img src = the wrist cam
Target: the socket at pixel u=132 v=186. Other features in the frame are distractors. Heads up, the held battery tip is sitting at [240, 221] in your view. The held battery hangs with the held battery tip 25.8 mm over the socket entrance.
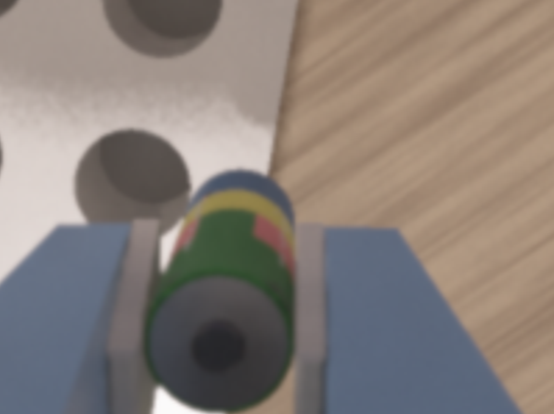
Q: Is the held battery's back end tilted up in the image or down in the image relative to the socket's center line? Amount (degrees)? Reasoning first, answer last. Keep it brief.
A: Tip at [240, 221]
30 mm back along its center line: [227, 295]
If it were straight, that would be at [226, 302]
The difference has a component of 6.5 px up in the image
At about 12.54 px/mm, that's 6.5 / 12.54 = 0.5 mm
Its back end leans asin(0.5 / 30) = 1° that way, so its tip points down in the image
Answer: up, 1 degree
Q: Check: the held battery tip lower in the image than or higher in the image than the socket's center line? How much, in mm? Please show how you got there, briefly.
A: Tip at [240, 221], socket at [132, 186]
Gap along the axis ≈ 25.8 mm
Pushed straight in, it lands at [248, 174]
Its miss has a component of 12.8 px up in the image
Scale that way ≈ 8.73 px/mm
Offset = 12.8 / 8.73 = 1.5 mm
Answer: higher, 1.5 mm
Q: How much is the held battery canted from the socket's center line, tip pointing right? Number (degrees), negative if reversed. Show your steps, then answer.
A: Tip at [240, 221]
30 mm back along its center line: [227, 295]
If it were straight, that would be at [226, 302]
The difference has a component of 1.1 px right
At about 12.96 px/mm, that's 1.1 / 12.96 = 0.1 mm
Its back end leans asin(0.1 / 30) = 0° that way
Answer: 0
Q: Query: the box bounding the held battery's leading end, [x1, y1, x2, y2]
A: [188, 170, 293, 272]
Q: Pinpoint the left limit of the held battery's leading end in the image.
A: [188, 221]
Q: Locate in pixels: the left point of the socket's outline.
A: [73, 186]
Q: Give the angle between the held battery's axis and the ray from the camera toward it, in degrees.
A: 11 degrees
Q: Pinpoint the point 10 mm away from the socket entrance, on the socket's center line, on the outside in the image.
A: [122, 204]
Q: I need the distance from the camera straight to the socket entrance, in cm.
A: 17.6 cm
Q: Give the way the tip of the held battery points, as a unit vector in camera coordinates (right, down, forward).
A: [0.01, -0.18, 0.98]
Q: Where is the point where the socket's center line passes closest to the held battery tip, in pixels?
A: [104, 236]
